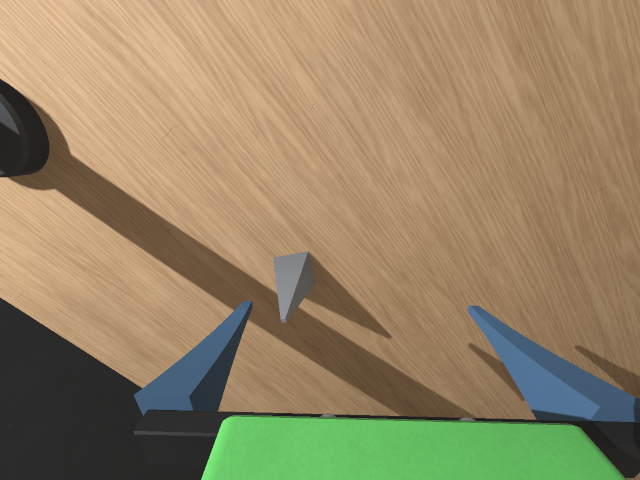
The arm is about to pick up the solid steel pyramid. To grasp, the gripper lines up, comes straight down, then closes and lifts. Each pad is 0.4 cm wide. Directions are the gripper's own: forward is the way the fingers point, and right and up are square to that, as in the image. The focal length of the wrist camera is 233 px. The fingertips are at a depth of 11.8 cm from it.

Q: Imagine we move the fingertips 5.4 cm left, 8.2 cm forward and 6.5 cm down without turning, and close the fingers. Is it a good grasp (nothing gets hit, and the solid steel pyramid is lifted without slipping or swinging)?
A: Yes.

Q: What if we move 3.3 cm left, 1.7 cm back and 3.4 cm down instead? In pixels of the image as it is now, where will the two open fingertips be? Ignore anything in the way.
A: (184, 379) and (403, 384)

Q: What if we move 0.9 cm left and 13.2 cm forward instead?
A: (280, 221) and (386, 222)

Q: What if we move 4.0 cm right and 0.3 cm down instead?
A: (331, 309) and (547, 314)

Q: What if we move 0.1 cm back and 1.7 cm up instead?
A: (248, 275) and (478, 280)
